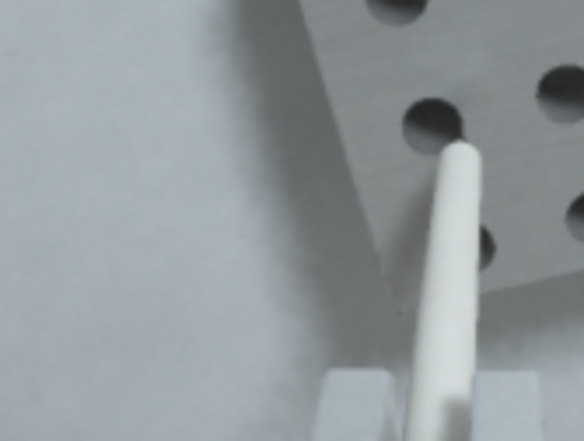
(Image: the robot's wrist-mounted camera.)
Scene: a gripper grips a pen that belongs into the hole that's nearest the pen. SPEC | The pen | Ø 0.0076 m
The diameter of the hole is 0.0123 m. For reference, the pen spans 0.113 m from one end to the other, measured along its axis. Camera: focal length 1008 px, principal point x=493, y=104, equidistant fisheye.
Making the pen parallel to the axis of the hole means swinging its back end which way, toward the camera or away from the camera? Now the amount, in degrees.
toward, 1°

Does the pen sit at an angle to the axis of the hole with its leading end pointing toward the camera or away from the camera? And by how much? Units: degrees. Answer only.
toward, 1°

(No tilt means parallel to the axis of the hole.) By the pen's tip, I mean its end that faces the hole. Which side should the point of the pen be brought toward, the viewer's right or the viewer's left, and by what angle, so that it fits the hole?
The viewer's left, 2°

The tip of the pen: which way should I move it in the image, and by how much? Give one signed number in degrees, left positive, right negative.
2°

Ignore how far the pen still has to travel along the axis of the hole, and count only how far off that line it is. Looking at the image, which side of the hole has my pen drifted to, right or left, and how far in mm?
Right, 5.8 mm

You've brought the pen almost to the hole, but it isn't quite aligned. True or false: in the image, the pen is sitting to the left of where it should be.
False
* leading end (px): x=462, y=136
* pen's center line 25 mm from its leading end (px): x=457, y=187
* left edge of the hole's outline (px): x=401, y=126
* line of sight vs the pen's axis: 20°
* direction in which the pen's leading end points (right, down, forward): [0.00, -0.31, 0.95]
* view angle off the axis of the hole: 18°
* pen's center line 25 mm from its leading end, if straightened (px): x=463, y=184
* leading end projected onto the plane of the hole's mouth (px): x=461, y=127
